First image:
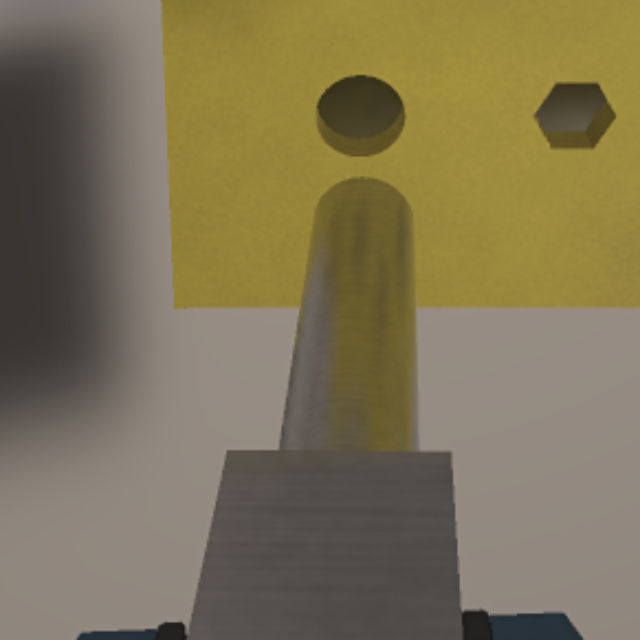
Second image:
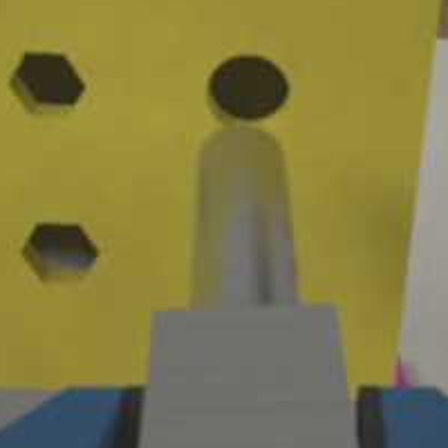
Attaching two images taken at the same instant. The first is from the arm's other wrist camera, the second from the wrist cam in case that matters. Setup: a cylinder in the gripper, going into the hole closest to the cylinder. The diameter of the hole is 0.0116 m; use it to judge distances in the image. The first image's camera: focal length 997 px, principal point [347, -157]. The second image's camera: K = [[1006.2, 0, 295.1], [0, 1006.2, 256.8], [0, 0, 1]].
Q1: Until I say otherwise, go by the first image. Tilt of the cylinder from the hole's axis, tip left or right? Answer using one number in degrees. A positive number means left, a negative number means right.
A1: -3
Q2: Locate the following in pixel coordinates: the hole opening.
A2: [360, 116]
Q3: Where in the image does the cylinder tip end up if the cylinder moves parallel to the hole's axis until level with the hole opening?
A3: [360, 116]
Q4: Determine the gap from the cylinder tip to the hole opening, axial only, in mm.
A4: 21.0 mm
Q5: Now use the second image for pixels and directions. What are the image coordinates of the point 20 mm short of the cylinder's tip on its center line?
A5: [243, 249]
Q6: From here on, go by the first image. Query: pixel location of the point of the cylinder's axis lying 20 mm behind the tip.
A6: [356, 342]
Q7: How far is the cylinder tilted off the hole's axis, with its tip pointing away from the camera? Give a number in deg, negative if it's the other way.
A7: 3
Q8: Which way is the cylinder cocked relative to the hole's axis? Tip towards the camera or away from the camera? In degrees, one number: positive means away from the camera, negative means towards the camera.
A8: 3
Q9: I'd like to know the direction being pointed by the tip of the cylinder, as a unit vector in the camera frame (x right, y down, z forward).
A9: [0.05, -0.20, 0.98]
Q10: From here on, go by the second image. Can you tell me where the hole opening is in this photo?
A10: [248, 94]
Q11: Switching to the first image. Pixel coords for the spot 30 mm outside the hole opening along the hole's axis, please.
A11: [366, 269]
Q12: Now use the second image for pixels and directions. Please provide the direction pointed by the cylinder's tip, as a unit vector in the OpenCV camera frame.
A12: [-0.06, -0.55, 0.83]
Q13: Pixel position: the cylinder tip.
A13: [241, 159]
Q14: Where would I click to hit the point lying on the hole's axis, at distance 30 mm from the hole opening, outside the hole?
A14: [236, 193]
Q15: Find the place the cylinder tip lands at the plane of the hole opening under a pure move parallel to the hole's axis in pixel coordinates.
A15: [248, 94]
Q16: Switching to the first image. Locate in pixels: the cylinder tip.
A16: [364, 215]
